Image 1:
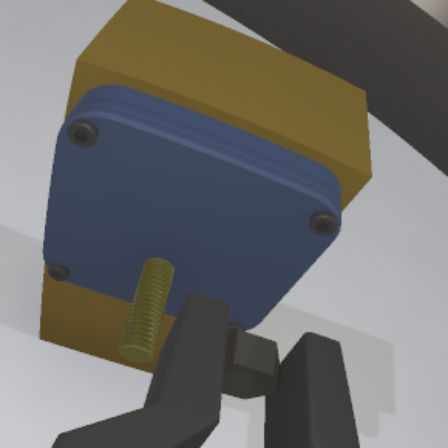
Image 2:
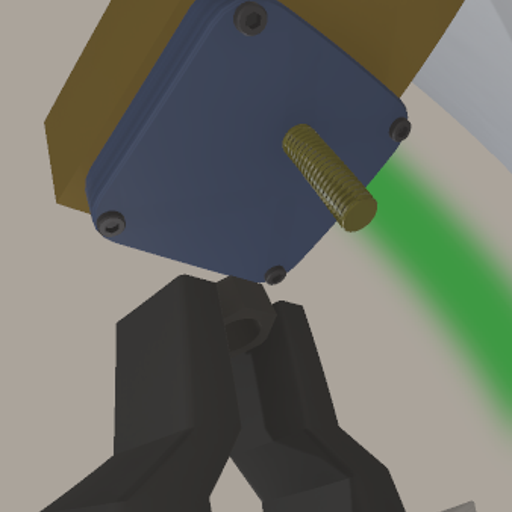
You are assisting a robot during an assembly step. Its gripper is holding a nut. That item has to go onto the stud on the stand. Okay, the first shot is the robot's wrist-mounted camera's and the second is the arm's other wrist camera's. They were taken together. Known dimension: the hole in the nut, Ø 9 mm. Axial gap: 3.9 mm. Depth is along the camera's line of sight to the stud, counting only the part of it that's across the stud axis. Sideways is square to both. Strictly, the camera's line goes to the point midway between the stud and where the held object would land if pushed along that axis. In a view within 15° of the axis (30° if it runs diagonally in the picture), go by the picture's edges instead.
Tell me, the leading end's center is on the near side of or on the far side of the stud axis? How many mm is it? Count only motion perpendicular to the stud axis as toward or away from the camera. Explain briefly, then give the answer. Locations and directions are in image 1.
Image 1: leading end at (244, 349), stud at (135, 355)
Image 2: leading end at (221, 303), stud at (360, 216)
Let g be the gap along the axis, d the offset away from image 1's camera, and s the offset to the right in image 1
s ≈ 21.2 mm
In image 1 it looks -6.0 mm out along the axis: 0.9 g + 0.44 d - 0.05 s = -6.0
In image 2 it looks 26.4 mm across the axis (down is positive): -0.91 d + 0.42 s = 26.4
Solving: g = 3.9 mm, d = -19.2 mm
Answer: near side, 19.2 mm
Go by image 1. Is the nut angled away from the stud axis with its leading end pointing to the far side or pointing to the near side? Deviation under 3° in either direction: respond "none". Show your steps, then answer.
If it were straight, the nut would be seen about 61° from end-on
It's seen about 61° from end-on
Its rear end leans 61 - 61 = 0°
Answer: none
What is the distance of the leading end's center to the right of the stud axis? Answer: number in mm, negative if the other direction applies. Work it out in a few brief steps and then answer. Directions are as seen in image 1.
Leading end at (244, 349), stud at (135, 355)
Gap along the axis ≈ 3.9 mm
Pushed straight on, it lands at (246, 332)
Its miss has a component of 103.7 px right
Scale that way ≈ 4.89 px/mm
Offset = 103.7 / 4.89 = 21.2 mm
Answer: 21.2
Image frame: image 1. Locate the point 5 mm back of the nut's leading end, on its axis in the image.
(240, 373)
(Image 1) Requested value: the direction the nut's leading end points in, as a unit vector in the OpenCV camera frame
[0.09, -0.86, 0.51]
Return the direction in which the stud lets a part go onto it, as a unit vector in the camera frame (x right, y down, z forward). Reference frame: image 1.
[0.09, -0.86, 0.51]
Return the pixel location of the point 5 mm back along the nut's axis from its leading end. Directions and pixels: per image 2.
(231, 327)
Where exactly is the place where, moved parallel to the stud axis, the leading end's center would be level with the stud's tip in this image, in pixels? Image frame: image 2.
(214, 286)
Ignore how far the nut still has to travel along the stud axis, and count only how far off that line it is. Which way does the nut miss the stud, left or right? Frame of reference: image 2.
left
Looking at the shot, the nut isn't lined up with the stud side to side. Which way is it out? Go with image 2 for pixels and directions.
Left
